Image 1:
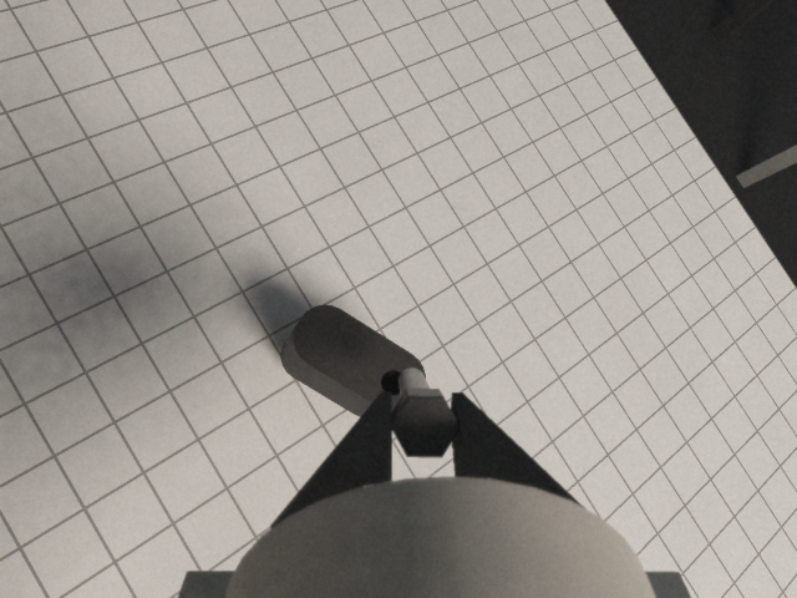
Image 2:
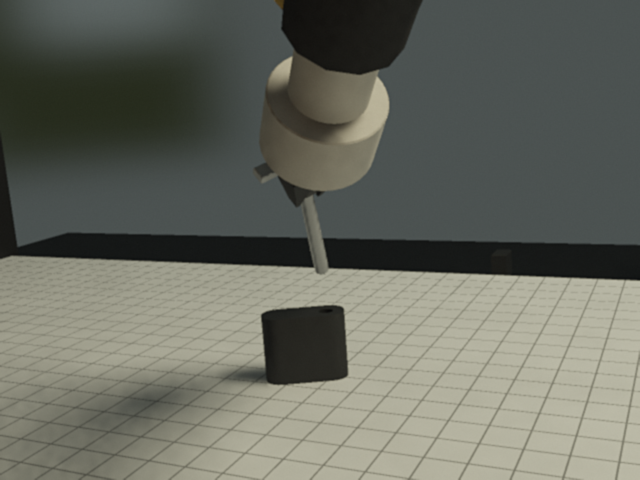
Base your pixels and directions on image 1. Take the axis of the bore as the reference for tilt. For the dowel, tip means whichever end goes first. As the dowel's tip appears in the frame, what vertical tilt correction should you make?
Tip tilted down
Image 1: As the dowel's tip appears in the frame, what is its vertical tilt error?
Tip tilted up
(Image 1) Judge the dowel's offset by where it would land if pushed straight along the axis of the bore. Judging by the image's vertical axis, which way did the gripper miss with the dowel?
Down
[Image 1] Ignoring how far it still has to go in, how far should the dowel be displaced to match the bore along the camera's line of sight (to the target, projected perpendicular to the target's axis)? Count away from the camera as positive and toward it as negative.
+2.7 mm
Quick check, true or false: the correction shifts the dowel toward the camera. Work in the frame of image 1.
False
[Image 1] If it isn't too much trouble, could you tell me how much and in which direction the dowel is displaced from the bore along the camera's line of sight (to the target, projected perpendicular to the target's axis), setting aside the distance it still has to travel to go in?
2.7 mm toward the camera
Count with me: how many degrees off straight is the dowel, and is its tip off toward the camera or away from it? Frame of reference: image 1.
20 degrees, away from the camera.
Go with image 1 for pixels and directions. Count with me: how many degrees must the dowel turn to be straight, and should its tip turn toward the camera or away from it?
20 degrees, toward the camera.
